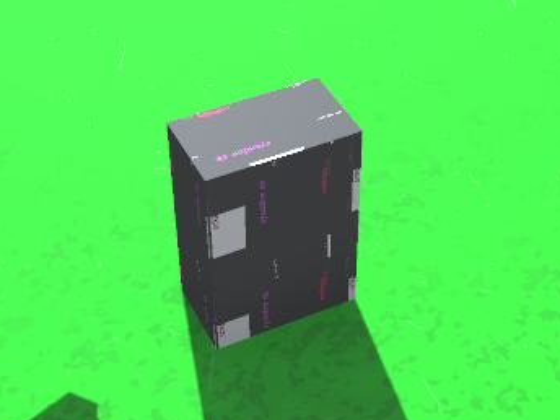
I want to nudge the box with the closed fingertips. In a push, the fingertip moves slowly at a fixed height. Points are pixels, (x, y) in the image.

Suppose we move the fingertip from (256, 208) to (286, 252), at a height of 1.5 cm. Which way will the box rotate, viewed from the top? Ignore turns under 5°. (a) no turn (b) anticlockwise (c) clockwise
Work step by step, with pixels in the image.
In the image, it goes mostly down.
The center of mass is at (266, 215). Projected to the push's height, it's at (267, 271).
The push's line passes right of the center of mass.
Pushing down, right of the center of mass, turns it clockwise.
Answer: c
